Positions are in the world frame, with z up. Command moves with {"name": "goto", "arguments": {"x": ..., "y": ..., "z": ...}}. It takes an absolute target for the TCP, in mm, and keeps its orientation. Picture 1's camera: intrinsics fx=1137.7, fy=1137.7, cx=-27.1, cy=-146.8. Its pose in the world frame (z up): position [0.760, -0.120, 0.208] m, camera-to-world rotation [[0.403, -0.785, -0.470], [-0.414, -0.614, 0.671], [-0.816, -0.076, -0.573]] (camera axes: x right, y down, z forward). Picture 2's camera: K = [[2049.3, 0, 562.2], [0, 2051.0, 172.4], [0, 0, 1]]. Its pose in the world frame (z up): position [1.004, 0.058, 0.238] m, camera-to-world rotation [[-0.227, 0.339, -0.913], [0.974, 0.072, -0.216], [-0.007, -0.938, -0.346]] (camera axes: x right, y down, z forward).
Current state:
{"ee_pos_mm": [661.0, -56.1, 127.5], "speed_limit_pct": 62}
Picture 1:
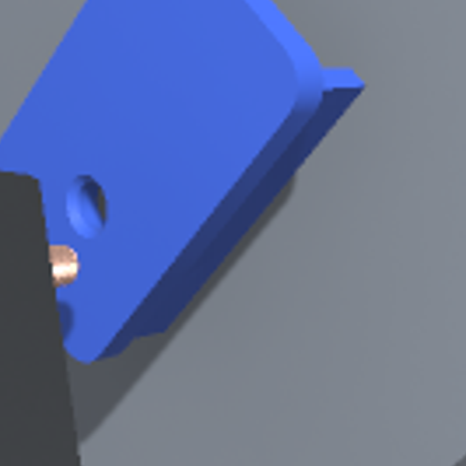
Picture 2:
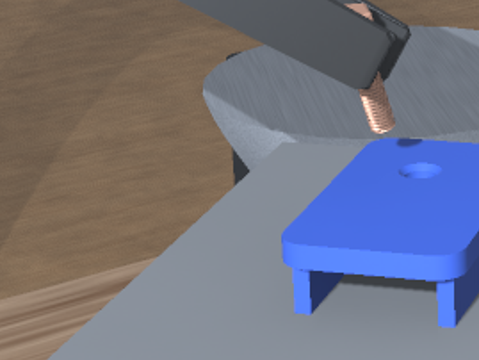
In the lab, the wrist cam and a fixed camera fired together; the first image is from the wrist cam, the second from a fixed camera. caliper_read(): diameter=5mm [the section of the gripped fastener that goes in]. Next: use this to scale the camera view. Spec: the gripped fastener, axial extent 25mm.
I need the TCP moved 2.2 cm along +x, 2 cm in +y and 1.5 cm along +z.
{"name": "goto", "arguments": {"x": 683.0, "y": -36.1, "z": 142.5}}
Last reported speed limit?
62%
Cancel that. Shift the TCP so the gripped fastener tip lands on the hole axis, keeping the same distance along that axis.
{"name": "goto", "arguments": {"x": 661.9, "y": -48.8, "z": 127.5}}
